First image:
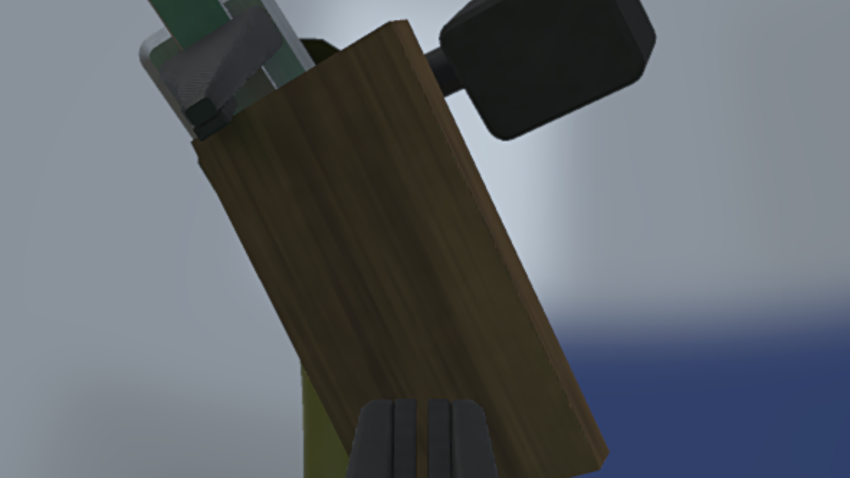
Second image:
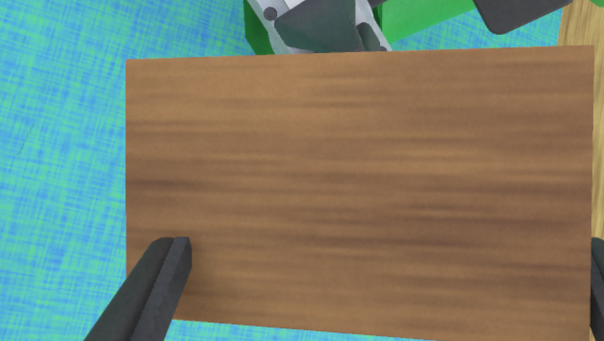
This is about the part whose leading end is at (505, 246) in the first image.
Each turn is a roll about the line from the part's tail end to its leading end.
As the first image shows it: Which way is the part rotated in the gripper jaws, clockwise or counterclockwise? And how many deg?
14° clockwise

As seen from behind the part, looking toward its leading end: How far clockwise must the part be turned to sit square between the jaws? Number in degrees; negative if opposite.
+14

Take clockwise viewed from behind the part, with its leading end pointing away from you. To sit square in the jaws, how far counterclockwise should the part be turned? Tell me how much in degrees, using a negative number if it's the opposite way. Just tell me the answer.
-14
